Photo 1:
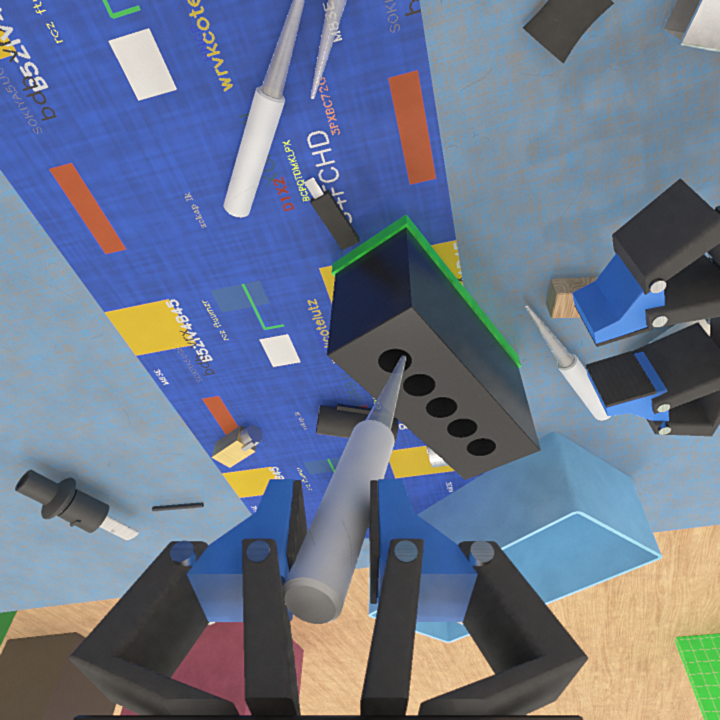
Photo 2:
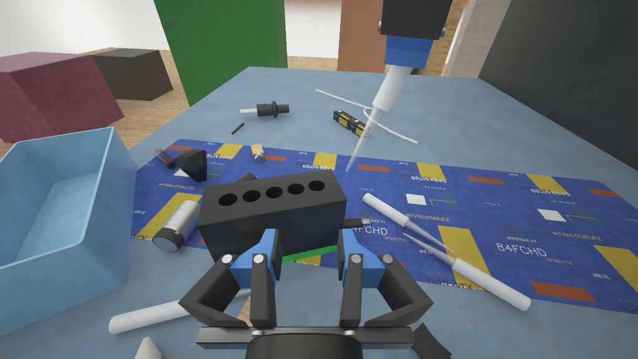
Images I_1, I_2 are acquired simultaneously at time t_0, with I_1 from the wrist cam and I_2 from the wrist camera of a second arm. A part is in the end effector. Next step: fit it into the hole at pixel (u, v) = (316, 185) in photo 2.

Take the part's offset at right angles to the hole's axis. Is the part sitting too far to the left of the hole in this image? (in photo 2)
No
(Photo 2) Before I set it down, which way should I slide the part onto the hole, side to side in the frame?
Left
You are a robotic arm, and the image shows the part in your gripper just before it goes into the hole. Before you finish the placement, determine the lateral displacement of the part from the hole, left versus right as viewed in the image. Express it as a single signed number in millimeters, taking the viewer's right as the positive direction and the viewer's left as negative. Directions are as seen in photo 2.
+24.4 mm
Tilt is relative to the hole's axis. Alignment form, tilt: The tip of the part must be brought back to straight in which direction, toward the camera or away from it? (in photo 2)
The tip must be brought back 7° away from the camera.
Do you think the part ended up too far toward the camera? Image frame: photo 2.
Yes
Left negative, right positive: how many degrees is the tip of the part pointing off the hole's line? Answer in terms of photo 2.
-19°
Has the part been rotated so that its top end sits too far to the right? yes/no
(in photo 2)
yes
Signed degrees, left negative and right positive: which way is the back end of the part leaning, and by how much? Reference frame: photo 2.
+19°
